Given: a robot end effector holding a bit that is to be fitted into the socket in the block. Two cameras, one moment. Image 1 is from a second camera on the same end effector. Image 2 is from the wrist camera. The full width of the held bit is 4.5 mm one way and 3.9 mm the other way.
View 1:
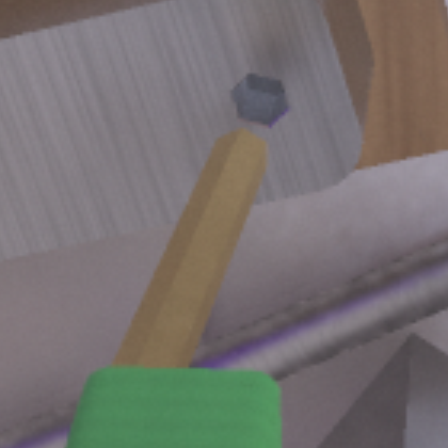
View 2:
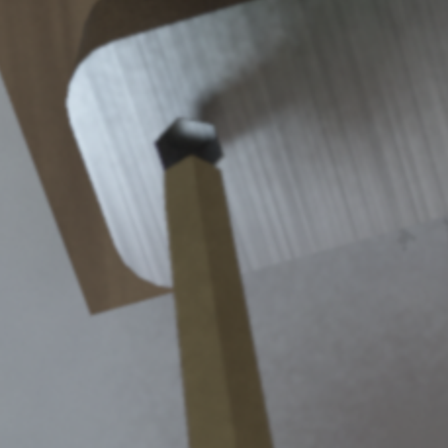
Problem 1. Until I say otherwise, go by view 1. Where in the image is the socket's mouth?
(259, 100)
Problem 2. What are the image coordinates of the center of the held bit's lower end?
(242, 151)
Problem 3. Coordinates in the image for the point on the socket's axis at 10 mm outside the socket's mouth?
(241, 163)
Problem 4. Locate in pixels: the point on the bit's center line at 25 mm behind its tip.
(158, 347)
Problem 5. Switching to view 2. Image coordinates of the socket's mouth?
(189, 149)
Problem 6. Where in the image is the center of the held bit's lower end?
(192, 184)
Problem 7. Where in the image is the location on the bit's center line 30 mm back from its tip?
(226, 419)
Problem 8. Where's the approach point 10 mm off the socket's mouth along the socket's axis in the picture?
(187, 205)
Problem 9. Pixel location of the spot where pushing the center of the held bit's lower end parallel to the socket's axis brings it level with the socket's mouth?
(193, 144)
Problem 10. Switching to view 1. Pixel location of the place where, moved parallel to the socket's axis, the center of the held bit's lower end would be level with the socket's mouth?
(256, 105)
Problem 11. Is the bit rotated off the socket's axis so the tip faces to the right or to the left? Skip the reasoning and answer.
Right
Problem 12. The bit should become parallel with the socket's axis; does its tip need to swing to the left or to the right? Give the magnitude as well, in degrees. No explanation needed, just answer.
Left, 4 degrees
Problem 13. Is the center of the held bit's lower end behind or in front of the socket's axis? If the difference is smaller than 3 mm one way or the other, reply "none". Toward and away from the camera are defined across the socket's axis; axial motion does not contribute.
none
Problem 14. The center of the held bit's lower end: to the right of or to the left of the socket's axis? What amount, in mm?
Left, 0.2 mm
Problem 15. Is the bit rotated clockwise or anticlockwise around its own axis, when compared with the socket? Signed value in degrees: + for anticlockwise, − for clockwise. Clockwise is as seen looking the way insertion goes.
-16
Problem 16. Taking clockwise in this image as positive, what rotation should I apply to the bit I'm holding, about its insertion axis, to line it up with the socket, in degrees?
-16°
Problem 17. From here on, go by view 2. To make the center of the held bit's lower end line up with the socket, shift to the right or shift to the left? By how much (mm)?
Left, 0.3 mm
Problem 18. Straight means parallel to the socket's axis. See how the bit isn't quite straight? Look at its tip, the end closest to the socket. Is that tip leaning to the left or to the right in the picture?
Left
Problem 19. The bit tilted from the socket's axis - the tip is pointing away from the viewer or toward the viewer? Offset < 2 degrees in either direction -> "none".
none
